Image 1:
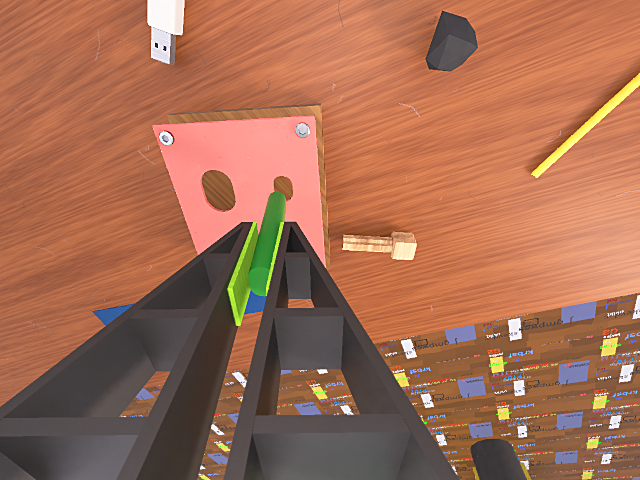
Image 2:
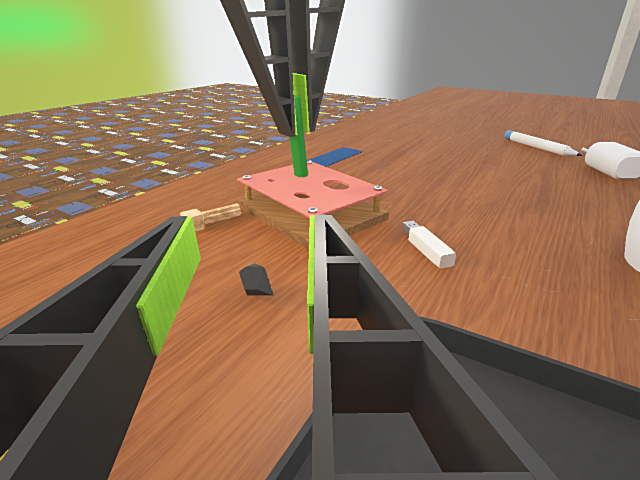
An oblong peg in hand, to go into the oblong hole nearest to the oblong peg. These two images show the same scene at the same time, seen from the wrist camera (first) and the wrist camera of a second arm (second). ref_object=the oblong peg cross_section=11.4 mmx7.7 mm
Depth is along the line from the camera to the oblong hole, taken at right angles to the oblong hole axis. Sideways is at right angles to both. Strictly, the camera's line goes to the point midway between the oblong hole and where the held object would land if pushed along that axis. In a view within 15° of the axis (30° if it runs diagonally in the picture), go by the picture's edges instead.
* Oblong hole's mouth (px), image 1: (282, 189)
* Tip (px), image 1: (277, 203)
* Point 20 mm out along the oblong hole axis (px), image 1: (274, 207)
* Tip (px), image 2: (301, 174)
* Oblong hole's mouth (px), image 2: (302, 194)
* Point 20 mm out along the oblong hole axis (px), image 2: (301, 167)
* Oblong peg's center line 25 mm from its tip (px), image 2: (297, 138)
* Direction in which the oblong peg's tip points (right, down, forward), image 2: [0.09, 0.86, 0.51]
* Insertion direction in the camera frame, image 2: [0.00, 0.88, 0.48]
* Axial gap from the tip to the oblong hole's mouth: 14.6 mm
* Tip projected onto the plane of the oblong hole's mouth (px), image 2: (301, 194)
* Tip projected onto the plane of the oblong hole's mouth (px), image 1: (283, 190)

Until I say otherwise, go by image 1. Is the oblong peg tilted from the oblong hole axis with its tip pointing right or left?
Left

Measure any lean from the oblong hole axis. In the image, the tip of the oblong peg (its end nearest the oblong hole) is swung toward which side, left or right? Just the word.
left

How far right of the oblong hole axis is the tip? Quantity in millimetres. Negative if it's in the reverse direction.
0.3

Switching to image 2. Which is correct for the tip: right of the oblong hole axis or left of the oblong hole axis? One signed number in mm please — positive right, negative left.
-0.4
